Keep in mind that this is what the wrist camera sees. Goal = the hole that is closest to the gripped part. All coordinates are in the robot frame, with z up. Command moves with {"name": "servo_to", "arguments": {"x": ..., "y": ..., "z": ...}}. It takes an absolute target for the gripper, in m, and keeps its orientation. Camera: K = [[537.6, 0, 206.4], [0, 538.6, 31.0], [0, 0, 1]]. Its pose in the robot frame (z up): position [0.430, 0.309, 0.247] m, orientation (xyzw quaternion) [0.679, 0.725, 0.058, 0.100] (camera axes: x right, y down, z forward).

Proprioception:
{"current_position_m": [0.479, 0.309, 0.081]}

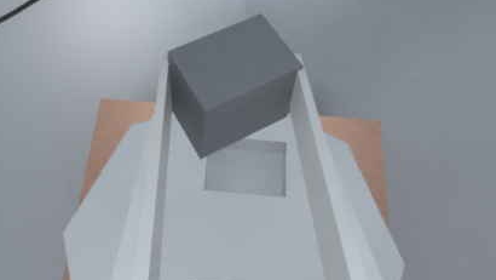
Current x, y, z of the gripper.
[0.479, 0.309, 0.081]
